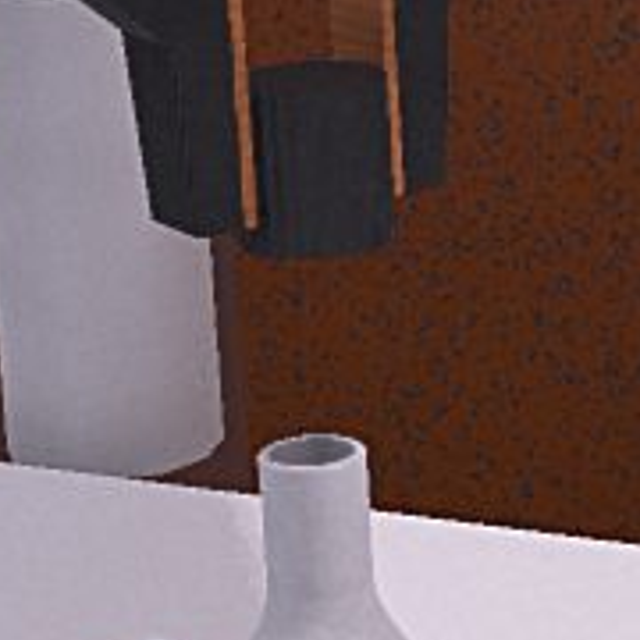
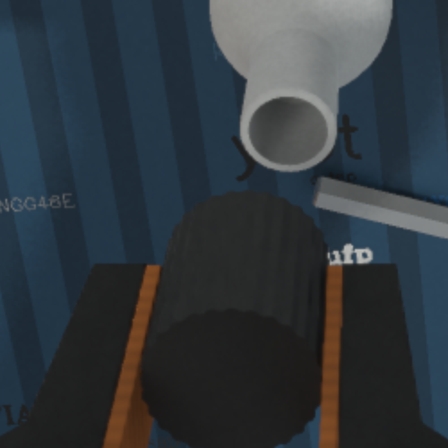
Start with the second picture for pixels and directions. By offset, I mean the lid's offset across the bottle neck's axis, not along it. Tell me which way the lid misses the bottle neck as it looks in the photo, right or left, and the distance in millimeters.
Left, 3.0 millimeters
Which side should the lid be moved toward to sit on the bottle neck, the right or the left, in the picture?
right
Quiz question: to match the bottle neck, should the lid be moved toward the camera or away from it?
Toward it
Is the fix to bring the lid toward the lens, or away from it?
Toward the lens, 0.8 mm.
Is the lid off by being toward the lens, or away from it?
Away from the lens, 0.8 mm.
